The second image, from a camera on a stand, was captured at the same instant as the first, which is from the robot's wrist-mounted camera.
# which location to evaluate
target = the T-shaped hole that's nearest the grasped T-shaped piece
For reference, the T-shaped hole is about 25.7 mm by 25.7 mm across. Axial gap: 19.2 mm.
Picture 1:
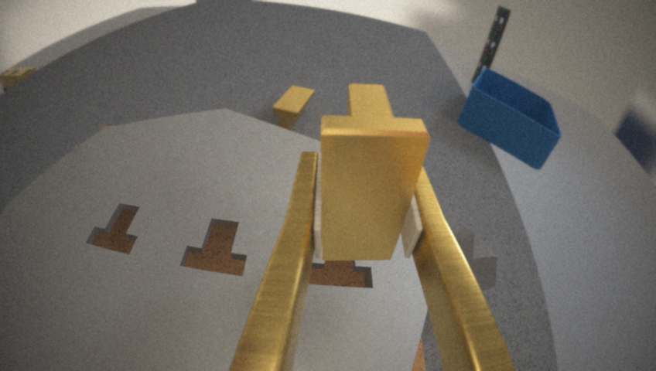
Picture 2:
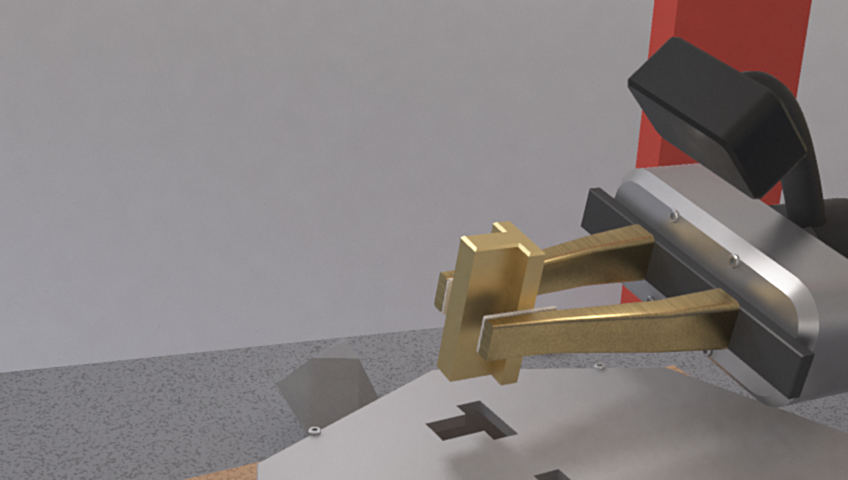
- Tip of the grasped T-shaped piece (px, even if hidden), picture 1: (355, 233)
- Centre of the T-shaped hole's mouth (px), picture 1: (339, 258)
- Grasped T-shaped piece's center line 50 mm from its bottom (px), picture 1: (371, 107)
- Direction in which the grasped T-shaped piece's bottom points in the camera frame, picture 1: [-0.01, 0.70, 0.72]
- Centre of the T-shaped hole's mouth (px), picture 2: (466, 424)
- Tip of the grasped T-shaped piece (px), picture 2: (471, 371)
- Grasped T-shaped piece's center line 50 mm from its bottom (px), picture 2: (498, 241)
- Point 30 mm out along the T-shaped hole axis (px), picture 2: (471, 345)
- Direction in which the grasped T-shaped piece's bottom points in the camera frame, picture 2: [-0.15, 0.87, 0.46]
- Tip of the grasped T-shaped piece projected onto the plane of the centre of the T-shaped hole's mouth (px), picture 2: (468, 420)
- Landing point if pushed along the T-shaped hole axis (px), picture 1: (344, 262)
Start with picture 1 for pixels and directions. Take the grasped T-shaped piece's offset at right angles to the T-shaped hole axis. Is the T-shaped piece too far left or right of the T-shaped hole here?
right
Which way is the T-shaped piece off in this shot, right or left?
It's off to the right.
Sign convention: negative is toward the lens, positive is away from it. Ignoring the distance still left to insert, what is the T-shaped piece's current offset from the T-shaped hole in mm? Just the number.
-1
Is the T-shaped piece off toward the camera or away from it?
toward
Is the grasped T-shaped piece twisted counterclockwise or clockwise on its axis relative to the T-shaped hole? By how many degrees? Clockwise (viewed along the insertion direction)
0°
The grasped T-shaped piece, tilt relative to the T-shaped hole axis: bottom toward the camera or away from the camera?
Away
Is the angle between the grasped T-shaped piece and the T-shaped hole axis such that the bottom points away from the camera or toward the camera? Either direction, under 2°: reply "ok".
Away
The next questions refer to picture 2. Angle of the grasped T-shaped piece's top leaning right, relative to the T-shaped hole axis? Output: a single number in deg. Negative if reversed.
7
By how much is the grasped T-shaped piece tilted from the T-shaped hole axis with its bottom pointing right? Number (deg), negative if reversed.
-7
